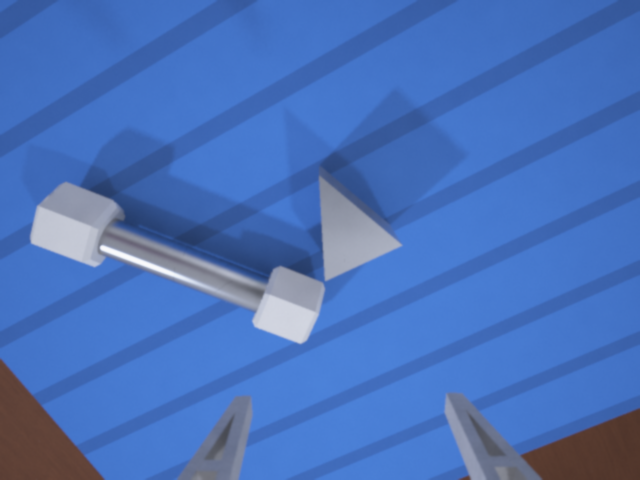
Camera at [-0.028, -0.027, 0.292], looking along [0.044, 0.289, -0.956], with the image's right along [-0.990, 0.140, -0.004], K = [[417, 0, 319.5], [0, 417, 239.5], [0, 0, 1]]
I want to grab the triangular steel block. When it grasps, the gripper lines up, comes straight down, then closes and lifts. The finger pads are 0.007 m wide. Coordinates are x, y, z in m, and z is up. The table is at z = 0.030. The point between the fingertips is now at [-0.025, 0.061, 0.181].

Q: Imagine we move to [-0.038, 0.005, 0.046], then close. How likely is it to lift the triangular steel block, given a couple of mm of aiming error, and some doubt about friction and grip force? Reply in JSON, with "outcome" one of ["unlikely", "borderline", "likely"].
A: {"outcome": "borderline"}

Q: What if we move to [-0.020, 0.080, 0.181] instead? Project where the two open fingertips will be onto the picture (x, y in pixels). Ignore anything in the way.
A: [248, 454] and [434, 451]

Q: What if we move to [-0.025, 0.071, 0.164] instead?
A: [264, 397] and [433, 394]

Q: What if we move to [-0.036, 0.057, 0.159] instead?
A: [289, 351] and [458, 349]

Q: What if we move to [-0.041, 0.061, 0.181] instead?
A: [302, 399] and [497, 396]
